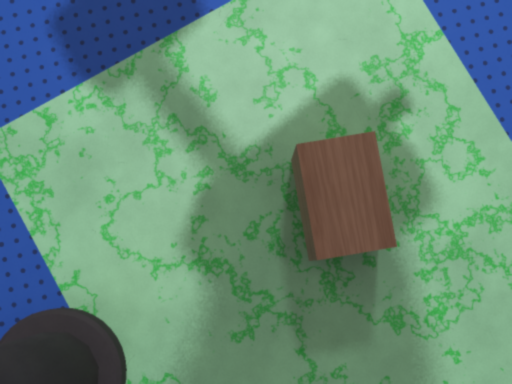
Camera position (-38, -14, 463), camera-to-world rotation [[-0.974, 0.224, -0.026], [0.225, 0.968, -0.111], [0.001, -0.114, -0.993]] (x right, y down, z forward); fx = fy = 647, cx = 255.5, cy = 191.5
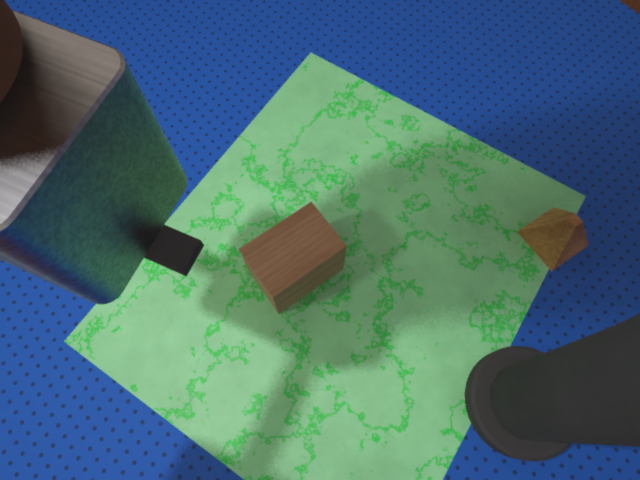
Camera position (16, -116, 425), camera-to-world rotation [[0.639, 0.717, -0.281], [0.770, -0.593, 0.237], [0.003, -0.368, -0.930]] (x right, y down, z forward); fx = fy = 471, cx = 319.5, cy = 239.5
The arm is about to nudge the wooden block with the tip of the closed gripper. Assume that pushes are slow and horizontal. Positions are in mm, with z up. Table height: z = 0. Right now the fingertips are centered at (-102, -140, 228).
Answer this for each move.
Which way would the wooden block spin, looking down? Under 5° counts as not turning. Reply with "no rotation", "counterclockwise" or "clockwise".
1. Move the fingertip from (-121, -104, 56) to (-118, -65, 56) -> clockwise
